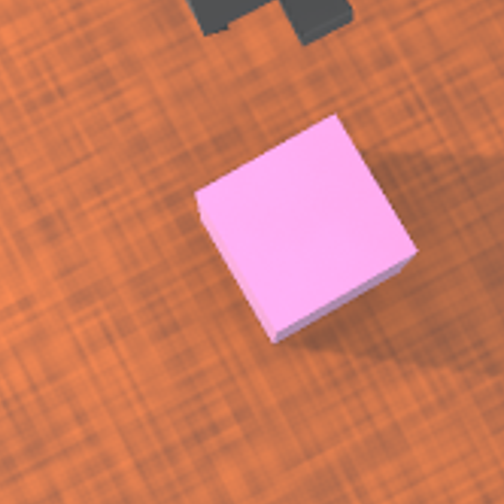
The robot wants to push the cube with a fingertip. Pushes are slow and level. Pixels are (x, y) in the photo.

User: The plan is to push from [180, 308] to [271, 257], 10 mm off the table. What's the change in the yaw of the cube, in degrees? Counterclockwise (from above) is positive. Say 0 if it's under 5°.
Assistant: 0
